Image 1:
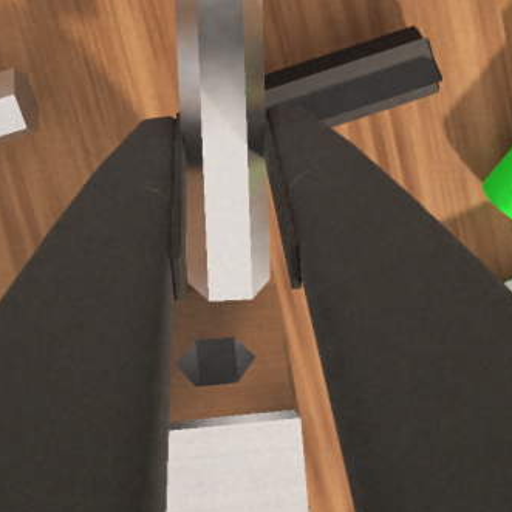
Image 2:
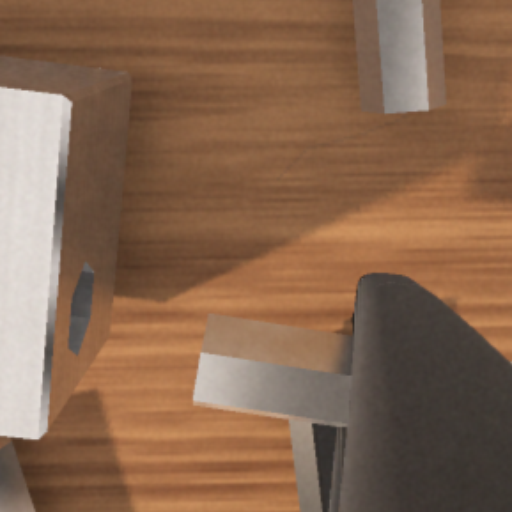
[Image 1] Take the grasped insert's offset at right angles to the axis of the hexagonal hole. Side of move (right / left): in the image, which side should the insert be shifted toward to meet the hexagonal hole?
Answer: Left

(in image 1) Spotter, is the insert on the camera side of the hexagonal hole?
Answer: Yes

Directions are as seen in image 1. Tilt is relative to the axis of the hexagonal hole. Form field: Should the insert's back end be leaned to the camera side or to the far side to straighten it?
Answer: The back end should be leaned 2° to the camera side.

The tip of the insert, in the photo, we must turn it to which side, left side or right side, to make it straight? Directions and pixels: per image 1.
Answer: right

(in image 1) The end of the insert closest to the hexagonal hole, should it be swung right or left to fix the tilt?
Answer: It should be swung right.

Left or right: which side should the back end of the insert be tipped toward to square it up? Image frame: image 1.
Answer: Left
